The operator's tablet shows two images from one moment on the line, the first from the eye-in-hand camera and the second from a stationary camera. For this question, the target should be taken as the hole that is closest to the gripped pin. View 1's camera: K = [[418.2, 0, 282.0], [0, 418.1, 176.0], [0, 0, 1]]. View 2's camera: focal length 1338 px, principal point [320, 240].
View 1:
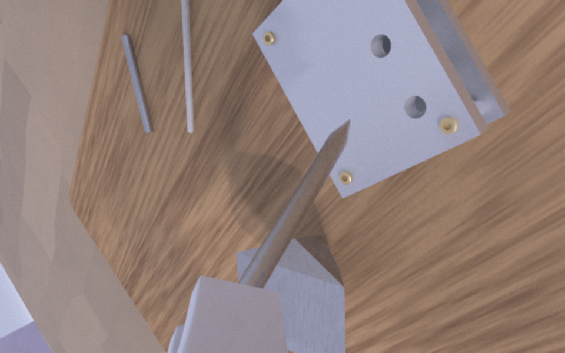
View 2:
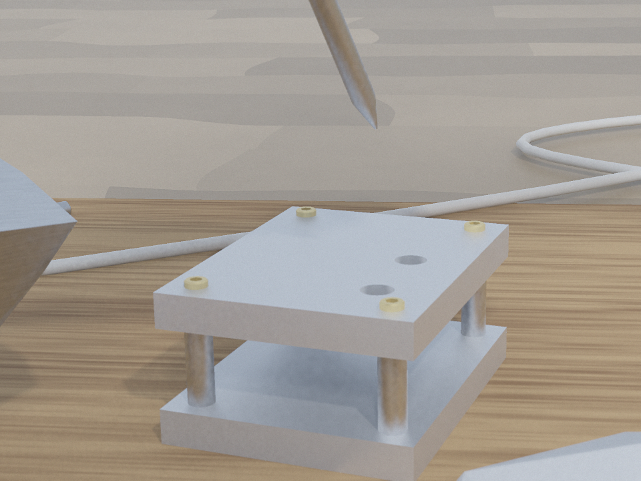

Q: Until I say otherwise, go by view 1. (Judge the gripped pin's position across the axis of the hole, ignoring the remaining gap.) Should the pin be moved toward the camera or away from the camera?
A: toward the camera
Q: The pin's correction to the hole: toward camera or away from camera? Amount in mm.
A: Toward camera, 2 mm.
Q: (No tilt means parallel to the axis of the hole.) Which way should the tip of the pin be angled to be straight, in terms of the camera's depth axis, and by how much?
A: Away from the camera, 9°
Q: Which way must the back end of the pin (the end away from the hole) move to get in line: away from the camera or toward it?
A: Toward it
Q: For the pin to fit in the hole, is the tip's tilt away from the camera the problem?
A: No
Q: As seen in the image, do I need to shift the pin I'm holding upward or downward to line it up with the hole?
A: downward
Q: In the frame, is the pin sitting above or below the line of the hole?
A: Above
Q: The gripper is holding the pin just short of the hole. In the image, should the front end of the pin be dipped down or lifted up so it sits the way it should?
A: down
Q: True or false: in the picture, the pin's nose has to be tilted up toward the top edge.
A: False
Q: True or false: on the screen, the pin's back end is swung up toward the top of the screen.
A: False
